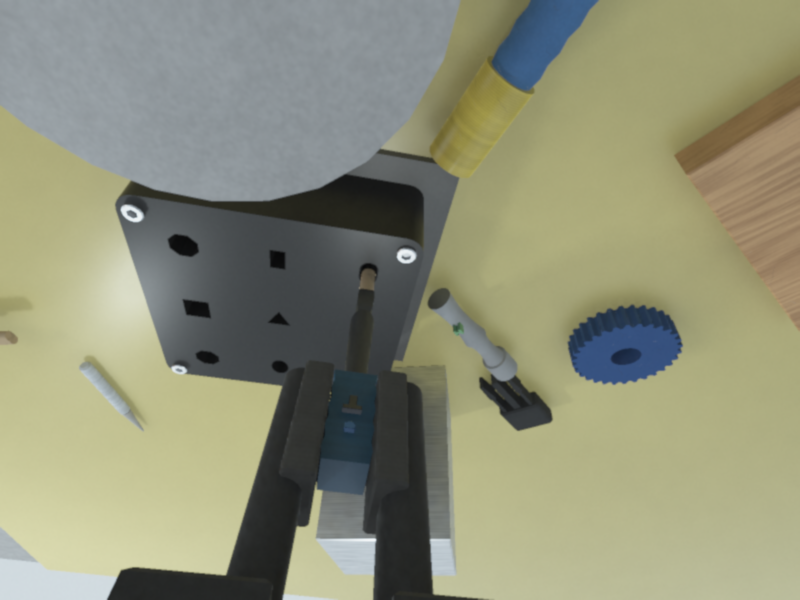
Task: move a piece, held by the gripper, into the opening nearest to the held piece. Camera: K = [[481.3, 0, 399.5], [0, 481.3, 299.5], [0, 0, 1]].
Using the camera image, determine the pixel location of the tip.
(367,278)

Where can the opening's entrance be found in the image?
(368,273)

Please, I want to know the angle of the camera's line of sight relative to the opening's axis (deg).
45 degrees

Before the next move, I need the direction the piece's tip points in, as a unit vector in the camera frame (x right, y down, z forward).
[0.01, -0.53, 0.85]

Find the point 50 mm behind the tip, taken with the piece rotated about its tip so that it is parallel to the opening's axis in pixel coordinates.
(351,420)

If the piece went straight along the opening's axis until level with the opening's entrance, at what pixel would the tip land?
(368,273)

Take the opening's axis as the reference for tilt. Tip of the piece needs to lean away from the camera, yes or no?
No

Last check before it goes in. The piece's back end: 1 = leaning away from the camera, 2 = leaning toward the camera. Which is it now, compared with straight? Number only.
2
